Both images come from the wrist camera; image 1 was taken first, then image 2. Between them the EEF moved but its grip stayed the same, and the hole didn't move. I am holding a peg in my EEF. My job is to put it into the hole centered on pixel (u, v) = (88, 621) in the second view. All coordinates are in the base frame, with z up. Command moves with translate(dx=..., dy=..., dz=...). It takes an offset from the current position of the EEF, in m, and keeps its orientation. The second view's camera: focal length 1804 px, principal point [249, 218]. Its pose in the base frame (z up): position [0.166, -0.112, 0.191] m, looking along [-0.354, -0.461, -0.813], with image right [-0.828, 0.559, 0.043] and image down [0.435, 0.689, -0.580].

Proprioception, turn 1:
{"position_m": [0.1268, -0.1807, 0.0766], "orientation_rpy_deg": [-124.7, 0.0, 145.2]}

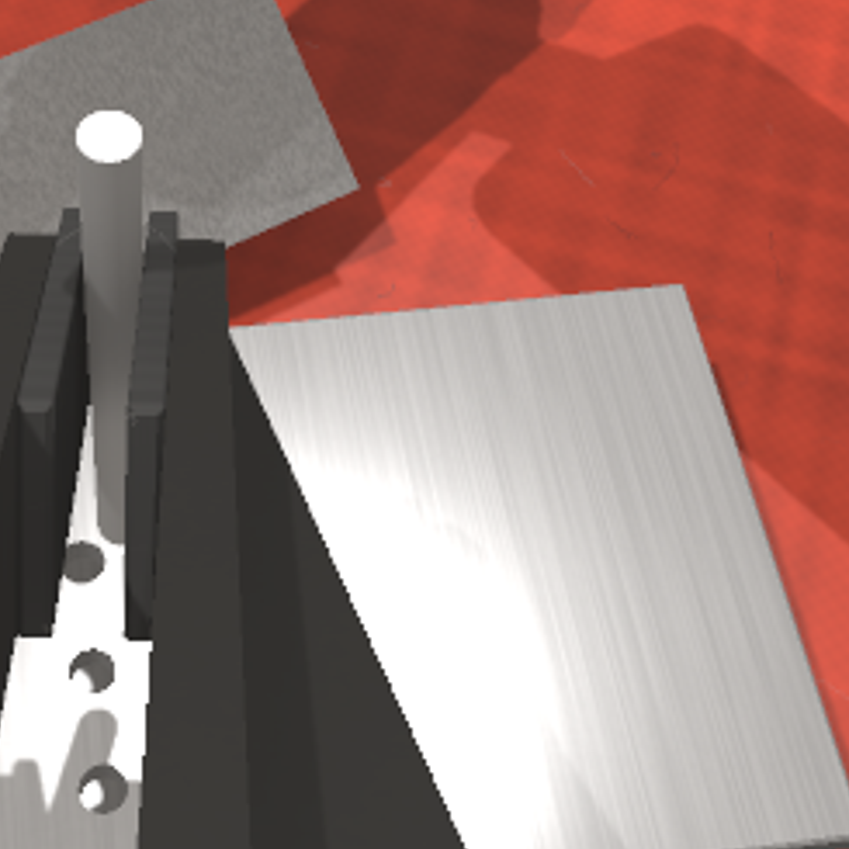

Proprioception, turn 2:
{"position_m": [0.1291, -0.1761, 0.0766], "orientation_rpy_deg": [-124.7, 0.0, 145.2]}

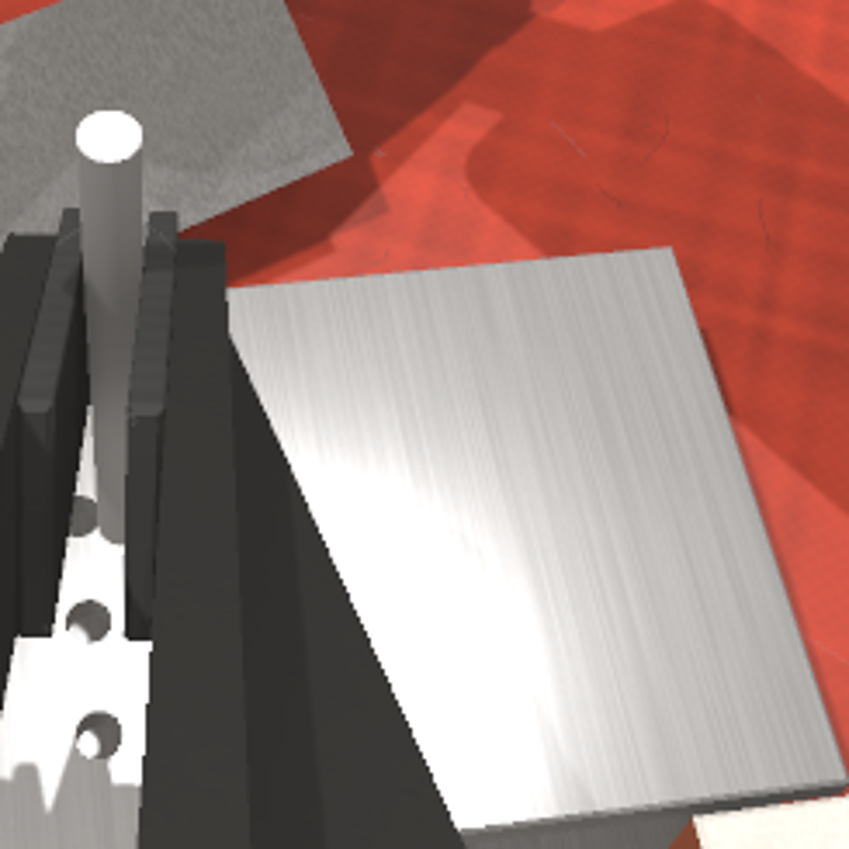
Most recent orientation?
[-124.7, 0.0, 145.2]
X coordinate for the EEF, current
0.1291 m
